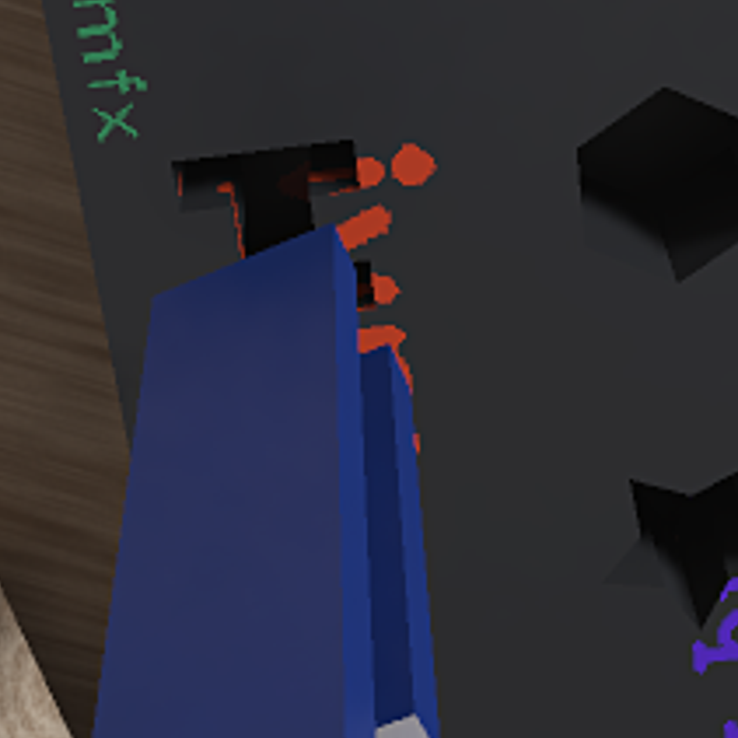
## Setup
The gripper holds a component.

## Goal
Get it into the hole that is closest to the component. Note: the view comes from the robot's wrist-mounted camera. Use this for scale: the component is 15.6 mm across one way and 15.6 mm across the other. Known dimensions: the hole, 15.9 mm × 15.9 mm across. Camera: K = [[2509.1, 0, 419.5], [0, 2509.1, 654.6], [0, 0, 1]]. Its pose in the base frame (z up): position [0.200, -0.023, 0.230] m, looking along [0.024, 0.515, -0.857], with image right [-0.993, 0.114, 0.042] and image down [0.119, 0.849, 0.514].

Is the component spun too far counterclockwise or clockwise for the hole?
Counterclockwise

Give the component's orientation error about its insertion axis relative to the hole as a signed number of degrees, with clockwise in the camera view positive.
-16°

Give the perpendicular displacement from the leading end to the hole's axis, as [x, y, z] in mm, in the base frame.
[0.7, -0.6, 0.0]

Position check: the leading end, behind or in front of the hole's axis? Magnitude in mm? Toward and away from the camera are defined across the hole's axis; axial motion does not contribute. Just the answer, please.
0.5 mm behind

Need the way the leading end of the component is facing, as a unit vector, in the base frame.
[0.00, 0.01, -1.00]

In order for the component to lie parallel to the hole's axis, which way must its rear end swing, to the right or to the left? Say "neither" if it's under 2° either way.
neither

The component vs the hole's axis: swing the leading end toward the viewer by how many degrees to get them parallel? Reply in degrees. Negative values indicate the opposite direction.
0

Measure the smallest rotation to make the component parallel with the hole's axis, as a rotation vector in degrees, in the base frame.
[0, 0, 0]

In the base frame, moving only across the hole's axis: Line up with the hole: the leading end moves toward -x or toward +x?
+x

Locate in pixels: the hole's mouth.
(275, 236)

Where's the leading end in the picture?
(283, 343)

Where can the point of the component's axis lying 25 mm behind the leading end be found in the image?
(280, 483)

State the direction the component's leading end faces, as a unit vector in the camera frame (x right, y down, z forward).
[-0.04, -0.51, 0.86]

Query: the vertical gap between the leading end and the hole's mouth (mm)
21.9

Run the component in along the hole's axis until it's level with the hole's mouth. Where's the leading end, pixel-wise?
(284, 241)

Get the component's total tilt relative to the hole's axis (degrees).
0
